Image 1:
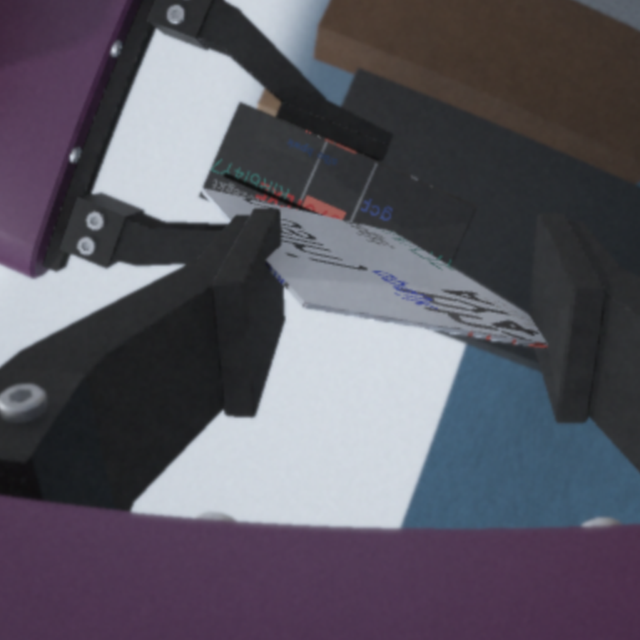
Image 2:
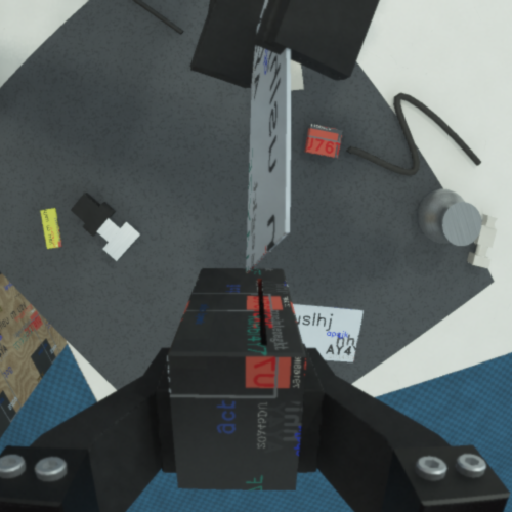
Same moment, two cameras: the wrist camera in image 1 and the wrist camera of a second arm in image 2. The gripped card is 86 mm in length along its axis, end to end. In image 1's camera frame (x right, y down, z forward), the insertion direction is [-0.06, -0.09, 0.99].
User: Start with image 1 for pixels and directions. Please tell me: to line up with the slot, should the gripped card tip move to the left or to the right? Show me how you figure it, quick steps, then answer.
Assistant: Leading end at x=301, y=212, slot at x=313, y=213
Gap along the axis ≈ 13.7 mm
Pushed straight in, it lands at x=304, y=210
Its miss has a component of 9.2 px to the left
Scale that way ≈ 3.62 px/mm
Offset = 9.2 / 3.62 = 2.5 mm
Answer: Right
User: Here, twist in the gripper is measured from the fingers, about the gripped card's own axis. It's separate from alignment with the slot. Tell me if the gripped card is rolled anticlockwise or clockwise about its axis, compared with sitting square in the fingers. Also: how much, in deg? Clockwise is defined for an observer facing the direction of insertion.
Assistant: 17 degrees clockwise
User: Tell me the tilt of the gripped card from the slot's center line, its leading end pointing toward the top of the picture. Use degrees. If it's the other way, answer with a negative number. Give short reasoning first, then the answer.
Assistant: Leading end at x=301, y=212
50 mm back along its center line: x=374, y=267
If it were straight, that would be at x=283, y=223
The difference has a component of 46.9 px toward the bottom of the picture
At about 5.08 px/mm, that's 46.9 / 5.08 = 9.2 mm
Its rear end leans asin(9.2 / 50) = 11° that way, so its leading end points toward the top of the picture
Answer: 11
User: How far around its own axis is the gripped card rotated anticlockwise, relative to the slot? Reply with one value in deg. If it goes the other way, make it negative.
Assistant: 8
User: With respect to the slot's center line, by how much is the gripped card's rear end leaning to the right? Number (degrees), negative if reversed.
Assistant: 21
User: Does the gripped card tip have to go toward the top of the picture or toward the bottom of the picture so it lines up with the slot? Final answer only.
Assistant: Down
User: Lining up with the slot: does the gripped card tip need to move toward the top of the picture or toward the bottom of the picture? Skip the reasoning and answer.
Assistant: Down
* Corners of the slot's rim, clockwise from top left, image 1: x=228, y=173, x=402, y=249, x=400, y=254, x=226, y=178
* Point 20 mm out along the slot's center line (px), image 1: x=309, y=217
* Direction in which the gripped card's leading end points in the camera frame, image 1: [-0.41, -0.26, 0.88]
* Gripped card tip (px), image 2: x=262, y=257
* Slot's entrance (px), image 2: x=261, y=305
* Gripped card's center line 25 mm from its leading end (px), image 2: x=265, y=166
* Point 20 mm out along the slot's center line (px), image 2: x=262, y=231
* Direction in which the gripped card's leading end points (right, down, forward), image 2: [-0.03, 1.00, 0.05]
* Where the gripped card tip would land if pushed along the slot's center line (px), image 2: x=262, y=308
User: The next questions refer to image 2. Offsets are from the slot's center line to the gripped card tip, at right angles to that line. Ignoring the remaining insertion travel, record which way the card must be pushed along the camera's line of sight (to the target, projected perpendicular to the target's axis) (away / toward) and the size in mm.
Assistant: Away, 2.7 mm
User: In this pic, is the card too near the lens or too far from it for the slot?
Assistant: Too near
